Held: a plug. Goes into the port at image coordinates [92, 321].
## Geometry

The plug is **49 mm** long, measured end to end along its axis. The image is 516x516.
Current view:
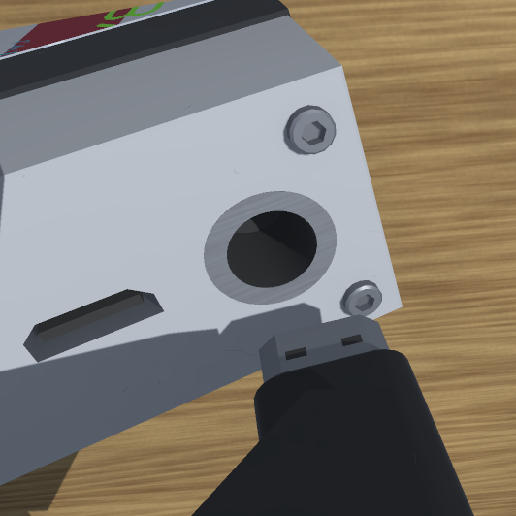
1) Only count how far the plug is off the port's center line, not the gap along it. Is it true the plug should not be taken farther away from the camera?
Yes
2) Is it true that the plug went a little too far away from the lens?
Yes
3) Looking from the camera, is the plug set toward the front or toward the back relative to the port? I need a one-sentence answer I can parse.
It is set toward the back.
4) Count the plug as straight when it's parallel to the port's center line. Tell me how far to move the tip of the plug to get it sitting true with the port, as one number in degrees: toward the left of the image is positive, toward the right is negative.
7°
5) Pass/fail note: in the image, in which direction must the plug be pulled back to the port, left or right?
Left
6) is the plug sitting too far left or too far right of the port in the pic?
too far right
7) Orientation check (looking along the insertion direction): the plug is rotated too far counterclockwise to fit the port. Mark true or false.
False
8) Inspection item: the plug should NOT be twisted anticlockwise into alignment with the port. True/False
False
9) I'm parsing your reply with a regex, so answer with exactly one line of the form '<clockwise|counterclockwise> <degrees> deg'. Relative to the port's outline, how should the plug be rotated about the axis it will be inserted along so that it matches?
counterclockwise 8 deg
